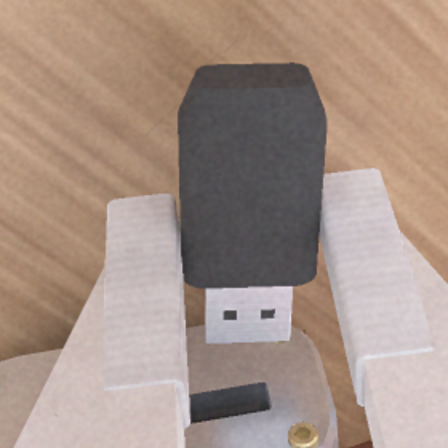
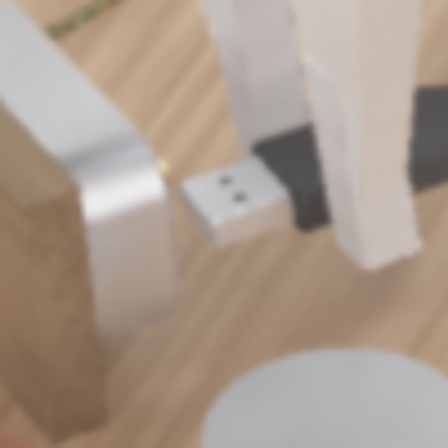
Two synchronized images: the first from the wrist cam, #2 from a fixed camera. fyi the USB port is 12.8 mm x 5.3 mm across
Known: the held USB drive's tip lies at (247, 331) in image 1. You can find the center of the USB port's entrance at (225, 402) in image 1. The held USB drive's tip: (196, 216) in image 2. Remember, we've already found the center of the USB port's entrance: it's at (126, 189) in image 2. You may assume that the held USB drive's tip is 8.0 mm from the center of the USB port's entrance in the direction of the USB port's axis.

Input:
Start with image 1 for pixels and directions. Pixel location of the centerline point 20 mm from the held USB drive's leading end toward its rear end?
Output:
(249, 224)
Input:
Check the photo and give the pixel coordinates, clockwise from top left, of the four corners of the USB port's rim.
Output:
(179, 396), (266, 381), (272, 409), (182, 425)
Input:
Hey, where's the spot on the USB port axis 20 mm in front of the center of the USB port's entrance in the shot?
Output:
(210, 296)
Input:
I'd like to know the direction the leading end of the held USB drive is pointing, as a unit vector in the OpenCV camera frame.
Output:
[0.00, 0.86, 0.51]
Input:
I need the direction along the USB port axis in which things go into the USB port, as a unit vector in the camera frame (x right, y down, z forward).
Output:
[0.10, 0.88, 0.46]
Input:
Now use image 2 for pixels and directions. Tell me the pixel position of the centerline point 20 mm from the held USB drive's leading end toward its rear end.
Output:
(329, 170)
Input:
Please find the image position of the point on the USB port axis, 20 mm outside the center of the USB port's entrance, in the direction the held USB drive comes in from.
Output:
(255, 143)
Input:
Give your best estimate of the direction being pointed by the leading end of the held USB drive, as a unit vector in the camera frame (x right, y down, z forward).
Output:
[-0.91, 0.35, -0.24]
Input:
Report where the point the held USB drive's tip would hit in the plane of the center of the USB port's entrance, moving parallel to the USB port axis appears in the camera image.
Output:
(145, 235)
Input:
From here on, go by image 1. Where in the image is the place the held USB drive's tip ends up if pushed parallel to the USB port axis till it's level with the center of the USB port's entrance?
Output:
(252, 371)
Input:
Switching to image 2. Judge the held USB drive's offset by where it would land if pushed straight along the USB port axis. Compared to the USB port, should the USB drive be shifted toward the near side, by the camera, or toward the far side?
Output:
Toward the far side, 0.7 mm.
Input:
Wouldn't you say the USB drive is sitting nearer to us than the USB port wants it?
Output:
Yes
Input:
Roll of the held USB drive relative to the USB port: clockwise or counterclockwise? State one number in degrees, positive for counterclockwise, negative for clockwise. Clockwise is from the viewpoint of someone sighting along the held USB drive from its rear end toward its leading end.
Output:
-4
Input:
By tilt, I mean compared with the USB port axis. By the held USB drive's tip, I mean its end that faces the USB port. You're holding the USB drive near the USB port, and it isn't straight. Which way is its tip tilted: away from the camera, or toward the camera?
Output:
away
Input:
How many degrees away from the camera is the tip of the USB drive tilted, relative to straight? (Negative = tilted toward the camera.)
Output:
7°
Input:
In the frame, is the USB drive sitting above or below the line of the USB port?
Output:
Below
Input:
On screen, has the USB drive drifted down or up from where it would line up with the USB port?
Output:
Down
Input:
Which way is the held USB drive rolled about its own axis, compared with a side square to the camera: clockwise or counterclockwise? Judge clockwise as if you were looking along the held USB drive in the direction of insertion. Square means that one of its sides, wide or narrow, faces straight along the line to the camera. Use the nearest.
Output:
Counterclockwise
